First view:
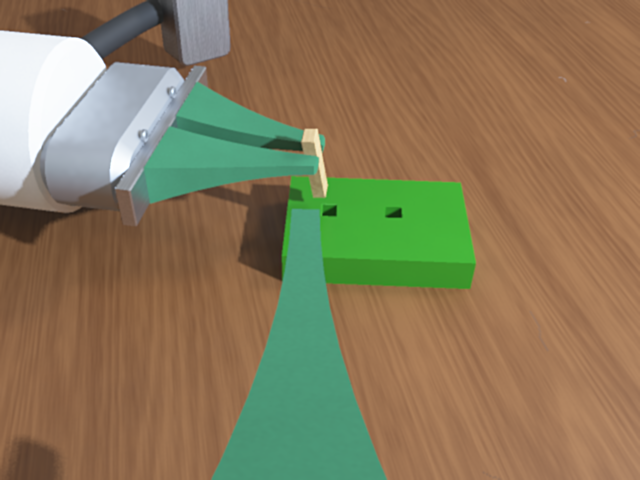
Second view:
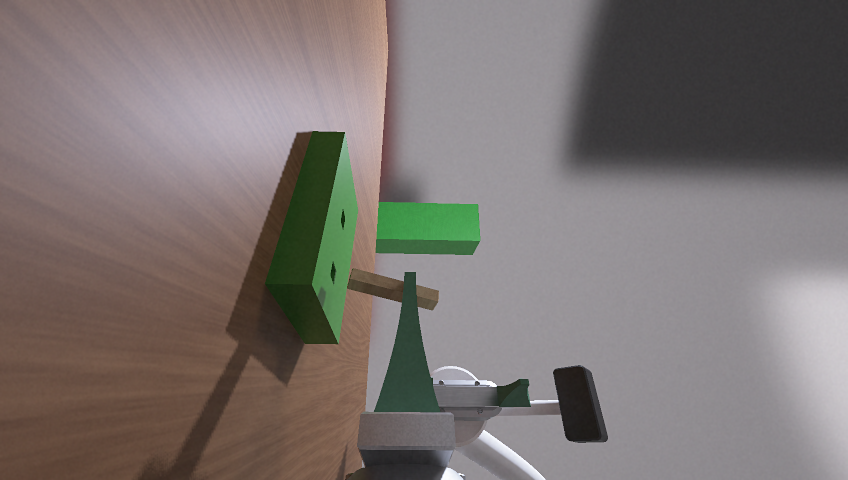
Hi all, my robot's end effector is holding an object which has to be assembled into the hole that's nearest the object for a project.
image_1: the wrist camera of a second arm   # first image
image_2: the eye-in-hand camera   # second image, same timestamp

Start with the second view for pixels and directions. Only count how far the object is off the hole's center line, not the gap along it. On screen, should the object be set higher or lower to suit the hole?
higher

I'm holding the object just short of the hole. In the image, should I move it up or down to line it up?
up

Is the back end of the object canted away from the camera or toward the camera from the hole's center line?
Away

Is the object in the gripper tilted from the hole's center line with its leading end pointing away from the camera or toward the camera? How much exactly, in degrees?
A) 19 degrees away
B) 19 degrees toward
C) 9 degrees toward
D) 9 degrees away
C

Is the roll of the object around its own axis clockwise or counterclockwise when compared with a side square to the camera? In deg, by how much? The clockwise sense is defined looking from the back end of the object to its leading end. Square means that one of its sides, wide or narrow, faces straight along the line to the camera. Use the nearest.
36 degrees clockwise

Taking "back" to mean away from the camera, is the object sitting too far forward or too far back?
too far forward

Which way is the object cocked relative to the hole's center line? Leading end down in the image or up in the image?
Up

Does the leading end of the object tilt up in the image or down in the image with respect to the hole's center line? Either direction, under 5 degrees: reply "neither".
Up
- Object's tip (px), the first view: (320, 191)
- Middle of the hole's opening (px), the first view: (329, 210)
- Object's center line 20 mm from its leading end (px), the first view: (314, 161)
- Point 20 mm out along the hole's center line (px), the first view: (330, 173)
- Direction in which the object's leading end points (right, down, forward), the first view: [0.12, 0.56, 0.82]
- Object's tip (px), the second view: (349, 278)
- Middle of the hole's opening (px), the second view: (333, 273)
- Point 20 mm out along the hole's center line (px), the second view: (382, 273)
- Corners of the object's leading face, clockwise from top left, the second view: (352, 267), (349, 278), (346, 288), (349, 278)
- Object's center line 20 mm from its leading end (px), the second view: (398, 291)
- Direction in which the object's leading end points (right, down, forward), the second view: [-0.95, -0.27, -0.13]
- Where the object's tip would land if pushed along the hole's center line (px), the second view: (330, 277)
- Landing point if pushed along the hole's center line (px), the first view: (320, 204)
